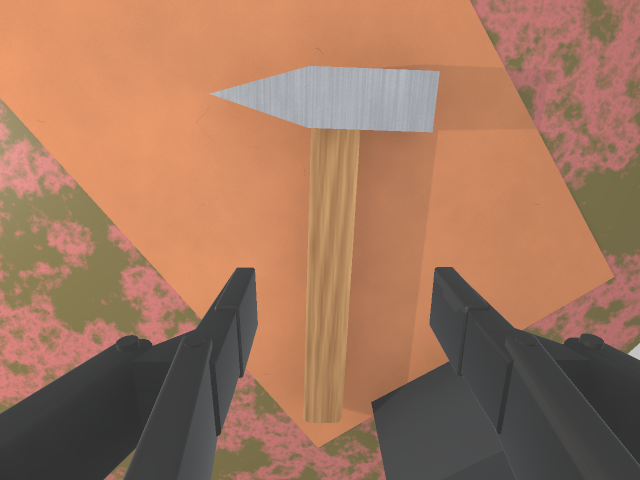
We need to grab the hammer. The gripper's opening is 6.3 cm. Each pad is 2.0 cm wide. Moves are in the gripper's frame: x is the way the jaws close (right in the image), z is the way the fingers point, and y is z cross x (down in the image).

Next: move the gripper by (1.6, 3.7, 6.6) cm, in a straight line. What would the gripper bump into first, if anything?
Nothing
